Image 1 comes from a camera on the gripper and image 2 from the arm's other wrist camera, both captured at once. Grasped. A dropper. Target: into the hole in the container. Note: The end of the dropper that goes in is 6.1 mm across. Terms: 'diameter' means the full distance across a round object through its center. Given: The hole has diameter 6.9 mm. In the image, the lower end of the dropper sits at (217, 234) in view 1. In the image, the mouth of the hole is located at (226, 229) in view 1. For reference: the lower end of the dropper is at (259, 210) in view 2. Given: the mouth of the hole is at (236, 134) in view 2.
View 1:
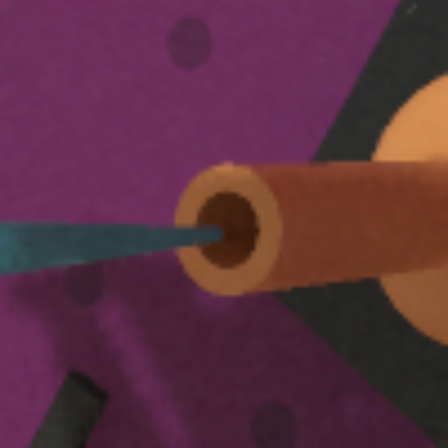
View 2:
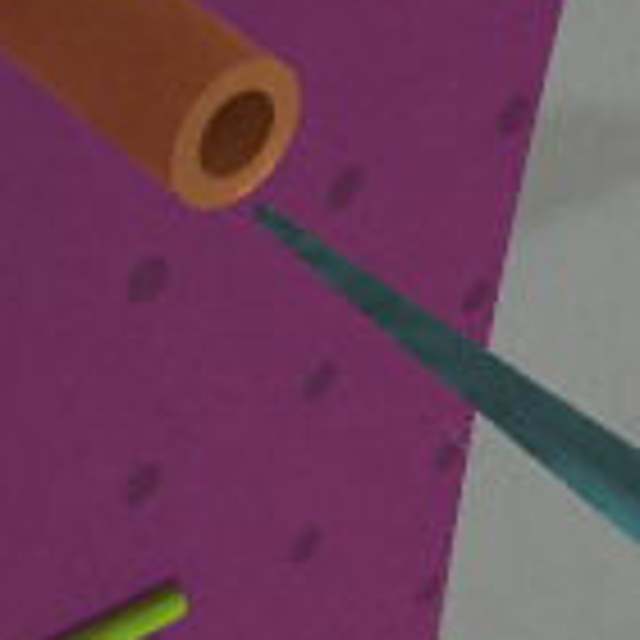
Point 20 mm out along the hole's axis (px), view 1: (92, 238)
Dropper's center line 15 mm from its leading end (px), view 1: (113, 241)
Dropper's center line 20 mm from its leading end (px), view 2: (461, 364)
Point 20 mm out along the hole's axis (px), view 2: (427, 276)
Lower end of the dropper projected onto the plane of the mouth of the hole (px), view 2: (203, 166)
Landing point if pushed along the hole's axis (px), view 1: (257, 231)

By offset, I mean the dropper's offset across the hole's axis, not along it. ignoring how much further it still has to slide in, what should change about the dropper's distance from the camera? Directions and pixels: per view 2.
make it farther

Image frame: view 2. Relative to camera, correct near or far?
Far

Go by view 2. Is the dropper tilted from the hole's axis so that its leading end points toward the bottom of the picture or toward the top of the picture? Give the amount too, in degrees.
0°
